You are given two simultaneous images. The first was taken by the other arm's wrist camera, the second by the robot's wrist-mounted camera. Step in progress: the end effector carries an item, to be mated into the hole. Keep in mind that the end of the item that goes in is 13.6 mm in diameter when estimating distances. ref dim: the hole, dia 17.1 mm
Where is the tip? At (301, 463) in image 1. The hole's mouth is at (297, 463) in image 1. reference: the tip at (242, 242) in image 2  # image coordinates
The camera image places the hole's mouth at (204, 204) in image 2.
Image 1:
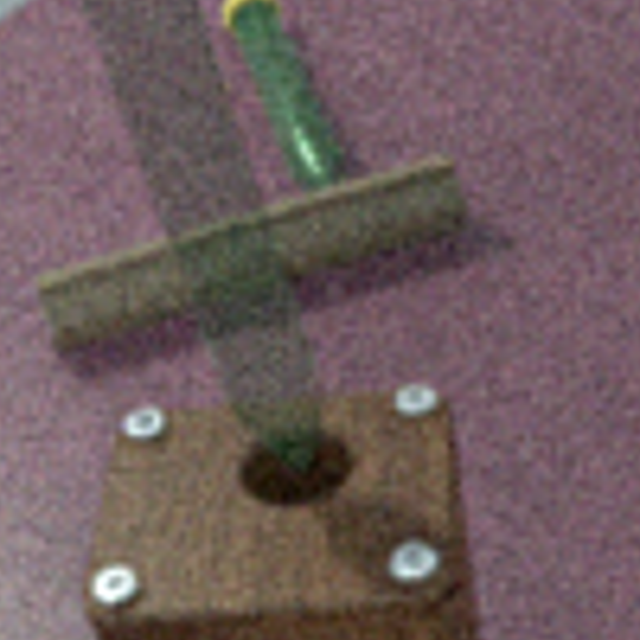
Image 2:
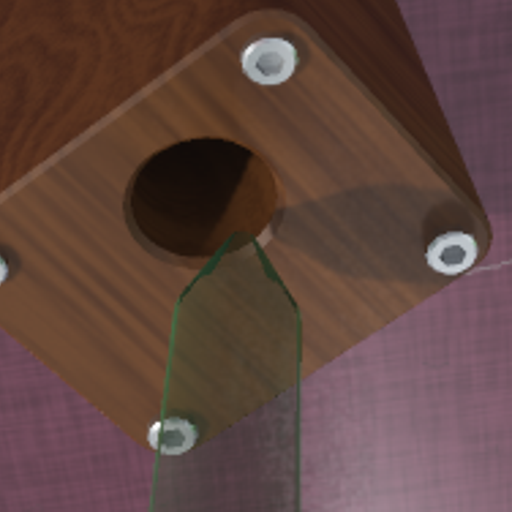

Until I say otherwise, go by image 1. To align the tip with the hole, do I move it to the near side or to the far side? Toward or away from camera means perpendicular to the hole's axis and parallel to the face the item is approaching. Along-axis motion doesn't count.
Far side
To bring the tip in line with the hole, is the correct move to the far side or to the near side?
Far side
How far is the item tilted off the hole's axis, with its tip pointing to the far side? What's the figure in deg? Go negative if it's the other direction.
-5.7
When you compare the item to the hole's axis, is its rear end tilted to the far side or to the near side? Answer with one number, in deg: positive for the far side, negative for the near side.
5.7
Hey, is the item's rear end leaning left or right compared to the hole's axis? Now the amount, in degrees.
Left, 6.2 degrees
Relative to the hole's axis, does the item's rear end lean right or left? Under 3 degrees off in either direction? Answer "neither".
Left
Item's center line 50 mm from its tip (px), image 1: (197, 169)
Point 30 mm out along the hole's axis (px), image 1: (262, 304)
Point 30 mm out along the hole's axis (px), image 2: (228, 402)
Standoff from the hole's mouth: 4.0 mm
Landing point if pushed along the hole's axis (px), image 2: (238, 220)
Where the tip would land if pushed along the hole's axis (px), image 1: (305, 483)
